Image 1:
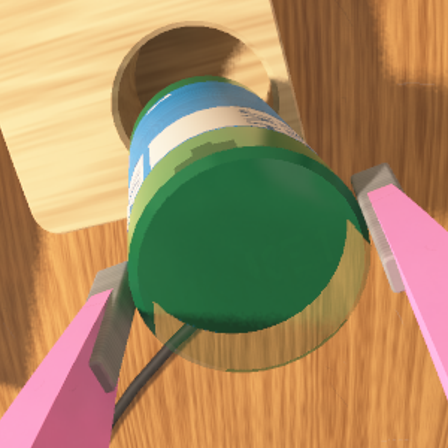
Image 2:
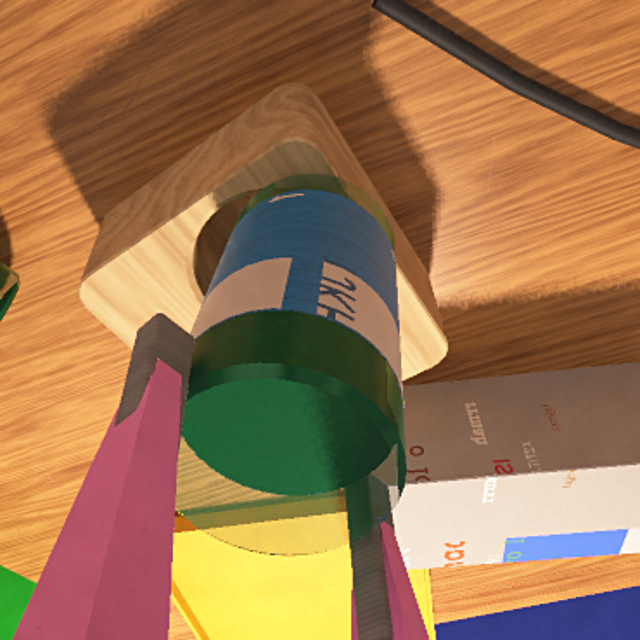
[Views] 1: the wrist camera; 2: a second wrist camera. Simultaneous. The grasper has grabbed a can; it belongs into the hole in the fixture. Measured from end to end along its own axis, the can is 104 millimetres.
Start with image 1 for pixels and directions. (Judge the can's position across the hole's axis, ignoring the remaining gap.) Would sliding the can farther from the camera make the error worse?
Yes
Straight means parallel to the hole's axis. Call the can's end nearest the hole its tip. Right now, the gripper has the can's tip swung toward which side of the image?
Left
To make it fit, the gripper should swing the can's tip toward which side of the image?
Right
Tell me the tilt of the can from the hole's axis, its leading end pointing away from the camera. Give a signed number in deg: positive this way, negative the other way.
+5.5
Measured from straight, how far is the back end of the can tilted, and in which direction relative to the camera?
5.5°, toward the camera
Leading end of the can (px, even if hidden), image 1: [205, 150]
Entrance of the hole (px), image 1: [194, 104]
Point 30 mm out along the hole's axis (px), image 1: [188, 128]
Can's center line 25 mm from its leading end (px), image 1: [213, 169]
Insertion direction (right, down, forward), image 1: [0.00, -0.37, 0.93]
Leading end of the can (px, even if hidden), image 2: [312, 253]
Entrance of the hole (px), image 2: [272, 270]
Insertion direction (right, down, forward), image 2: [0.00, -0.71, 0.70]
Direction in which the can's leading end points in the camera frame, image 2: [0.11, -0.62, 0.77]
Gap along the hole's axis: 4.0 mm
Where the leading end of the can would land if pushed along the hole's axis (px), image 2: [312, 246]
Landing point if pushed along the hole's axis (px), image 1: [206, 146]
